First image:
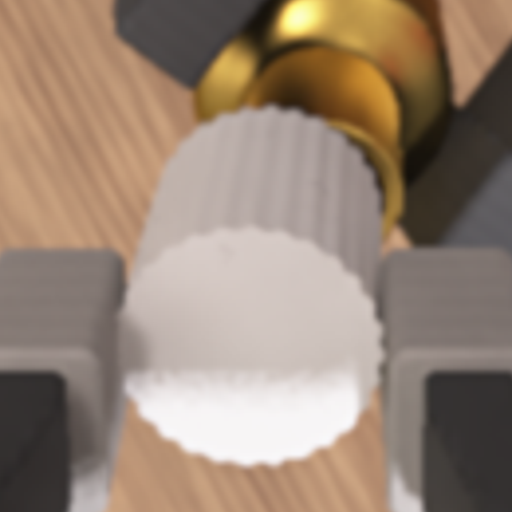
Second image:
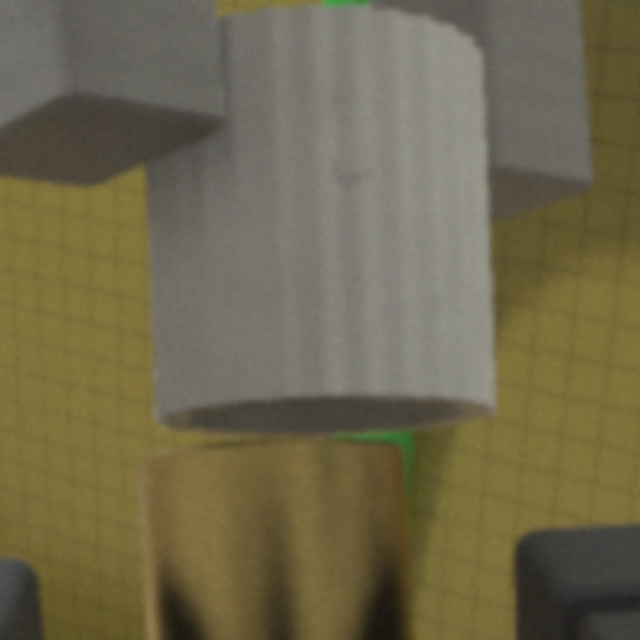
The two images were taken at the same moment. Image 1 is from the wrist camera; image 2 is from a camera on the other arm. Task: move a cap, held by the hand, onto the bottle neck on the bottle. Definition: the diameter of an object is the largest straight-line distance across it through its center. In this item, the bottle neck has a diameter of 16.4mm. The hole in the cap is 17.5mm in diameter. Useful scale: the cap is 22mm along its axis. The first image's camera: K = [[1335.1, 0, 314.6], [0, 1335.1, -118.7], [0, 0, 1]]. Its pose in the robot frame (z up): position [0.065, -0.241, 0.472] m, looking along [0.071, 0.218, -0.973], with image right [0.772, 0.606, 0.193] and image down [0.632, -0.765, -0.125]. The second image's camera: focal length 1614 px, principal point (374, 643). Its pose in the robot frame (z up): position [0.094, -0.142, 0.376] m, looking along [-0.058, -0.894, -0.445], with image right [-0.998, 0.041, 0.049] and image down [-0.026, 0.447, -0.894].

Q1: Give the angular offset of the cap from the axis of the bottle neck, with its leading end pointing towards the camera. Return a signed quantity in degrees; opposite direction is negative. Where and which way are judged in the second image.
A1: -1
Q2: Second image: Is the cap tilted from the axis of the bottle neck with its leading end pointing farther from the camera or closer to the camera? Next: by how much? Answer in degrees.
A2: 1° farther
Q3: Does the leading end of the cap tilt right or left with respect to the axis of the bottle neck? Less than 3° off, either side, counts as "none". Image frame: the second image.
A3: none
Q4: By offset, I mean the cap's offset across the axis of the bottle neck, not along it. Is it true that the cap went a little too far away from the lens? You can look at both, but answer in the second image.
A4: Yes
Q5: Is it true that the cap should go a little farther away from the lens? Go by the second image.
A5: No
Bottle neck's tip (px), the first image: (317, 198)
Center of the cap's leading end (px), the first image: (268, 210)
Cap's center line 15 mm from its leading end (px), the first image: (255, 298)
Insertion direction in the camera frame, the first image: [0.03, -0.28, 0.96]
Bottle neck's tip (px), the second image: (271, 453)
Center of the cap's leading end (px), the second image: (326, 418)
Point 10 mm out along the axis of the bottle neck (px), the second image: (262, 291)
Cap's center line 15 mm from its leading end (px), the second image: (317, 180)
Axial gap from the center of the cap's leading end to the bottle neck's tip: 2 mm
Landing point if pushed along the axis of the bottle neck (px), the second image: (328, 455)
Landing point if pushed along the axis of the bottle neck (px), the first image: (269, 198)
